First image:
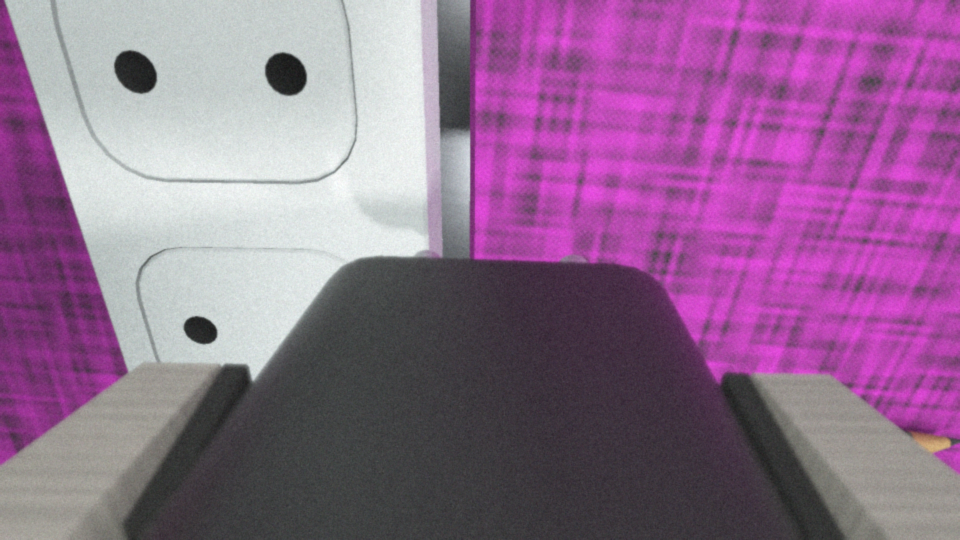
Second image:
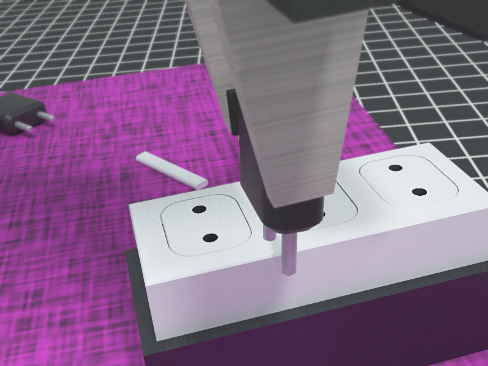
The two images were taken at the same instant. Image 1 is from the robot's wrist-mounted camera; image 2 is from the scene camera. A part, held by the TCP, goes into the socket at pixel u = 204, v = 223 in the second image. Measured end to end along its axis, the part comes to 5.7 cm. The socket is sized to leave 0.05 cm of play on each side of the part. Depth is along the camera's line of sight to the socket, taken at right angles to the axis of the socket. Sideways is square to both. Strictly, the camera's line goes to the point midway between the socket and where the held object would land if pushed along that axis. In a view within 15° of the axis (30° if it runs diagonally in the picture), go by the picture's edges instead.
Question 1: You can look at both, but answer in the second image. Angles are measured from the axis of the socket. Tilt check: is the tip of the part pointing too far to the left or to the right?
left
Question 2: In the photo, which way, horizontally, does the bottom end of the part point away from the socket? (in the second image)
Left
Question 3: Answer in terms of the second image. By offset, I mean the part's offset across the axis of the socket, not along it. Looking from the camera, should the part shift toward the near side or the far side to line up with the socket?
Far side
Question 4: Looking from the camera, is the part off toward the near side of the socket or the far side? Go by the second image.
Near side
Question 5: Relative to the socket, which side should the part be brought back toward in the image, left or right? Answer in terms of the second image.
Left
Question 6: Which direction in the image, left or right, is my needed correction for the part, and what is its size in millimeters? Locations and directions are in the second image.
Left, 22.9 mm
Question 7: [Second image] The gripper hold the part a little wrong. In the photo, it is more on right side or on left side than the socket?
Right side
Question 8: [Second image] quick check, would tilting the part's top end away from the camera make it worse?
yes
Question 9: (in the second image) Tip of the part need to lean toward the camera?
No
